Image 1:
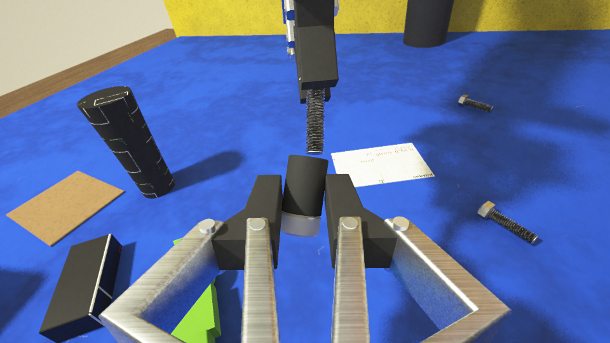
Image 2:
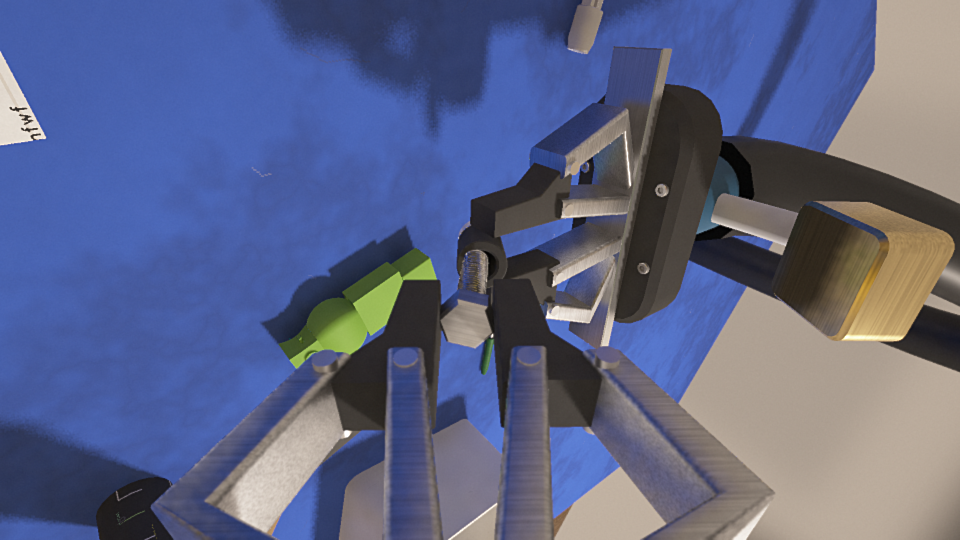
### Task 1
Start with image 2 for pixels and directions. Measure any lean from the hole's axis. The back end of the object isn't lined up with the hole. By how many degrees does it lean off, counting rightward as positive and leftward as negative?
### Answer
-5°
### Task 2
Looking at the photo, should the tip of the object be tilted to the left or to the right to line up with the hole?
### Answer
To the left.
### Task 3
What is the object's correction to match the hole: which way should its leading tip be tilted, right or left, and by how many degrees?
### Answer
Left, 5 degrees
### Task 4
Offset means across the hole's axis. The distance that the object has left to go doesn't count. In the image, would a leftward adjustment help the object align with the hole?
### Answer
No
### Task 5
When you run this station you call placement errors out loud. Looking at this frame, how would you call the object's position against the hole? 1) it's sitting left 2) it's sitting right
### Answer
1
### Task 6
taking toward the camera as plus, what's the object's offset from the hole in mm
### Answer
+2.6 mm
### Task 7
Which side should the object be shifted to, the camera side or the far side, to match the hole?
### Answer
The far side, 2.6 mm.
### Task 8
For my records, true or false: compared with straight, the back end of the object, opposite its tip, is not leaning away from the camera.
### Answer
False
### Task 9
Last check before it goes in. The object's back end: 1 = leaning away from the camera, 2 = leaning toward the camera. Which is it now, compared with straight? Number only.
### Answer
1
